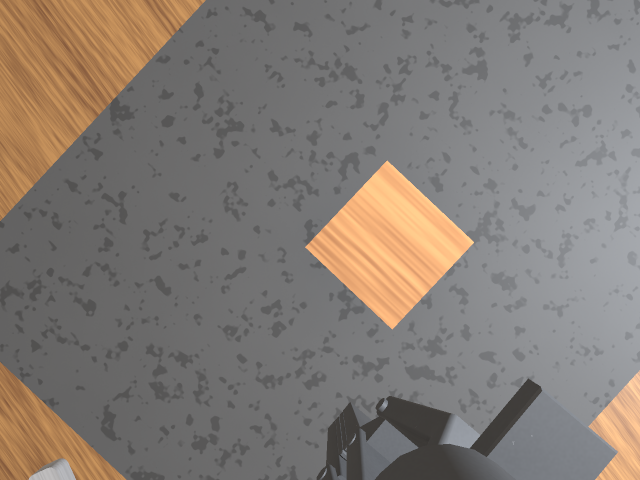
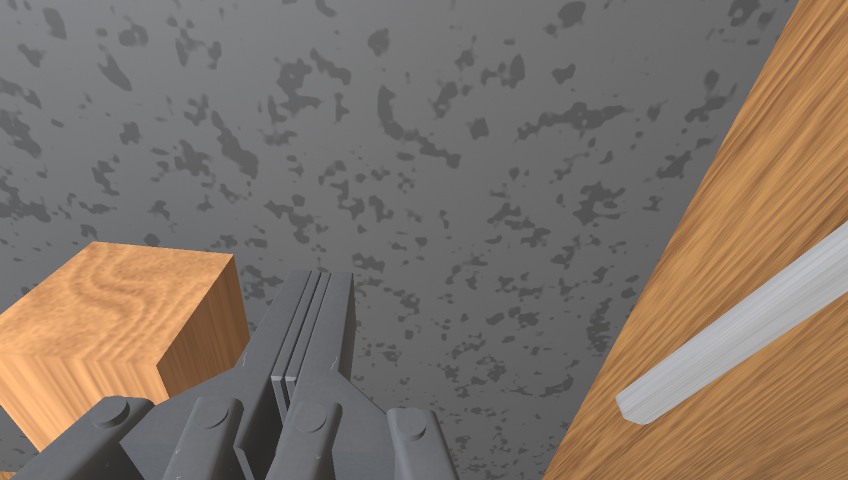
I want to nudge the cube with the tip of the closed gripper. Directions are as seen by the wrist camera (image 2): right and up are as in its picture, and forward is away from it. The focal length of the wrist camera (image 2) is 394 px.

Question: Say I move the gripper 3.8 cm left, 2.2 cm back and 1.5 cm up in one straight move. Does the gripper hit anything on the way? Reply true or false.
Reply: false
